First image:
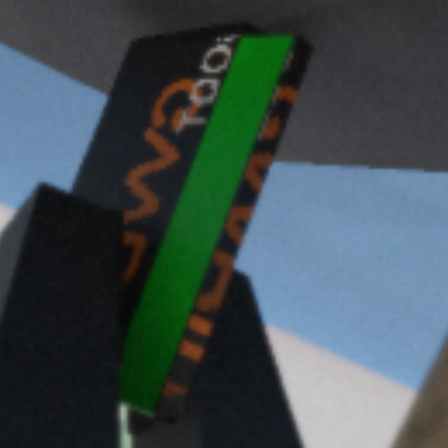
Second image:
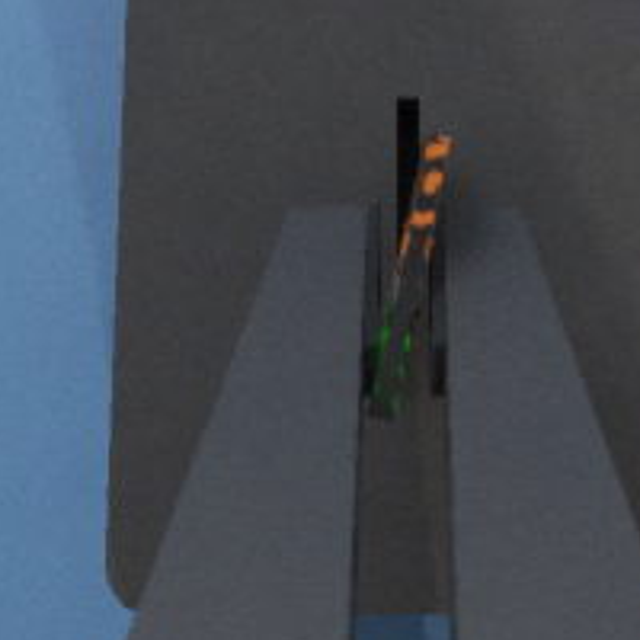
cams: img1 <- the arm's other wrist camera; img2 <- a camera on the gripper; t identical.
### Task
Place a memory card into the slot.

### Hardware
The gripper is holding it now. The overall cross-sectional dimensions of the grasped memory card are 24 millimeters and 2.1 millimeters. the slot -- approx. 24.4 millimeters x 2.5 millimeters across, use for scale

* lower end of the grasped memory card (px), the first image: x=216, y=41
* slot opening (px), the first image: x=197, y=36
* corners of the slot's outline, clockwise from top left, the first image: x=136, y=38, x=245, y=21, x=270, y=34, x=157, y=48
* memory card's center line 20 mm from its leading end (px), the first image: x=133, y=253
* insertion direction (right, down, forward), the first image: [0.38, -0.91, 0.19]
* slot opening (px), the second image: x=407, y=206
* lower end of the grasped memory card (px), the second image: x=408, y=254
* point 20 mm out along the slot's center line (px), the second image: x=408, y=199
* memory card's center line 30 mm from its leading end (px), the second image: x=410, y=273
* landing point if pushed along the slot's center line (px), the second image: x=408, y=254
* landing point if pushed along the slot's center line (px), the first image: x=220, y=32
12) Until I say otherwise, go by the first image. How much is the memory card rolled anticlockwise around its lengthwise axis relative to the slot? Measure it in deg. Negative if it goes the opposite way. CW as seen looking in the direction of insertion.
-12
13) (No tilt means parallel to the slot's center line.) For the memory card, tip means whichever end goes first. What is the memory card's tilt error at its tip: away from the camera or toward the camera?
The tip is off by 3° away from the camera.
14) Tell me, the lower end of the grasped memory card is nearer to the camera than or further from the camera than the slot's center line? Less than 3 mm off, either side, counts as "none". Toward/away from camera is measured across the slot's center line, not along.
nearer
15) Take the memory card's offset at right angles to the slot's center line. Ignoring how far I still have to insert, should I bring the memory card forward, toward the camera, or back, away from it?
I should bring it back.
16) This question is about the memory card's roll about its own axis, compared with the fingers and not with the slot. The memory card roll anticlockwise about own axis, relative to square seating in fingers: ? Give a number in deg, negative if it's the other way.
-12
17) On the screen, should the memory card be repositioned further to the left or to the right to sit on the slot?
It should be repositioned further to the left.
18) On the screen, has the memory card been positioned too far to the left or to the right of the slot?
It has been positioned too far to the right.
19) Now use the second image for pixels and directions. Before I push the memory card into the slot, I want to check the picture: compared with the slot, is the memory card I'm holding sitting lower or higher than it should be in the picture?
lower
